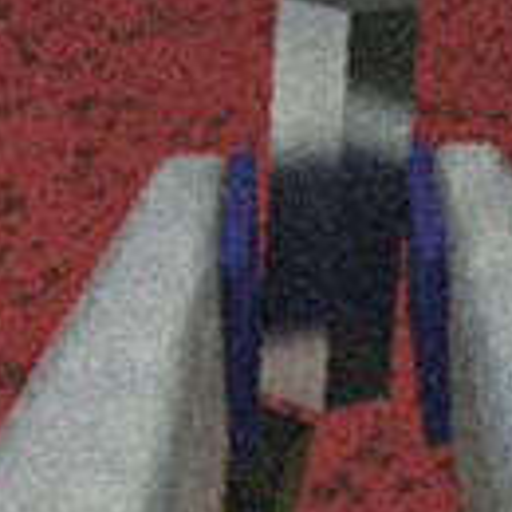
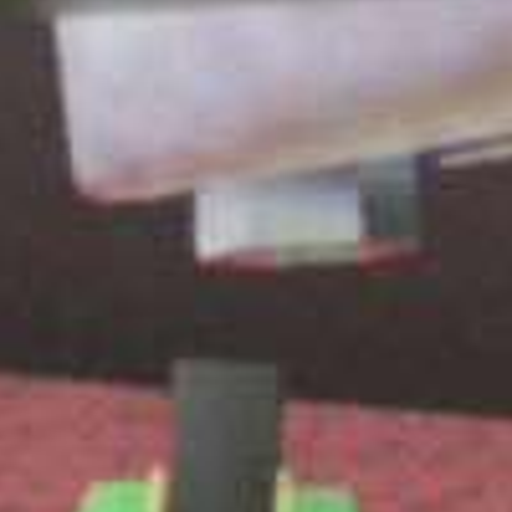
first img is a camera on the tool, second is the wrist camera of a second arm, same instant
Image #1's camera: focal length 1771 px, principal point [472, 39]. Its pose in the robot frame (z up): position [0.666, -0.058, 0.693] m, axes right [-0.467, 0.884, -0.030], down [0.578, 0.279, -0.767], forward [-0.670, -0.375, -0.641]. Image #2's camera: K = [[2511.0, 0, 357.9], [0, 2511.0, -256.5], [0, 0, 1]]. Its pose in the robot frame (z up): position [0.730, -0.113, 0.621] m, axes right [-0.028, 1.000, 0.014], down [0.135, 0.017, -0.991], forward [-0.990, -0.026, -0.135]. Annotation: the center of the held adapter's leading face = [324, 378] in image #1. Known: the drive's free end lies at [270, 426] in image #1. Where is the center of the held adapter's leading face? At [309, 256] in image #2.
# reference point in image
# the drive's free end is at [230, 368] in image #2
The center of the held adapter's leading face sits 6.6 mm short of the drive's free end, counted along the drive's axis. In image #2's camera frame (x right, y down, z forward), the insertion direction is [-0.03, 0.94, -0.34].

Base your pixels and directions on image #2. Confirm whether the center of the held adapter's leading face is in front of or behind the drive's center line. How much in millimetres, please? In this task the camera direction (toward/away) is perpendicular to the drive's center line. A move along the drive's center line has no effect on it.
0 mm
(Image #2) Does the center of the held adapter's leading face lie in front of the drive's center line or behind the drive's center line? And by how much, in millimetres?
0 mm
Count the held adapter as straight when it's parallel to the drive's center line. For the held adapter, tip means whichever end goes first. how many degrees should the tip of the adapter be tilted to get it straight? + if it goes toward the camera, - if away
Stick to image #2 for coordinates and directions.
+4°
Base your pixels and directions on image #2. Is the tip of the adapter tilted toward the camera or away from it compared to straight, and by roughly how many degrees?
Away from the camera, 4°
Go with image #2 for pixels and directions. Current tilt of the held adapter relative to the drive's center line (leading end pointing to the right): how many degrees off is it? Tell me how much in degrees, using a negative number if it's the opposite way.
5
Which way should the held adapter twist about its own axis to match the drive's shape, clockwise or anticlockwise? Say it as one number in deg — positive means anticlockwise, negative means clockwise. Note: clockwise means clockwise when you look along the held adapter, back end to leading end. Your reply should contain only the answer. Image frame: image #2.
33
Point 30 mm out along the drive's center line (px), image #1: [326, 116]
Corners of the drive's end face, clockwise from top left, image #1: [222, 426], [258, 401], [317, 425], [283, 451]
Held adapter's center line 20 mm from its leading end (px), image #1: [338, 167]
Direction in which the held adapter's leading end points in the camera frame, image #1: [-0.08, 0.95, 0.29]
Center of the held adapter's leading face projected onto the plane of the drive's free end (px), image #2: [305, 369]
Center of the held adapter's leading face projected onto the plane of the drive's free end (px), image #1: [311, 444]
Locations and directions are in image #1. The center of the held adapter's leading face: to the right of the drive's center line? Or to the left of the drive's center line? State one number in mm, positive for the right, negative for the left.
4
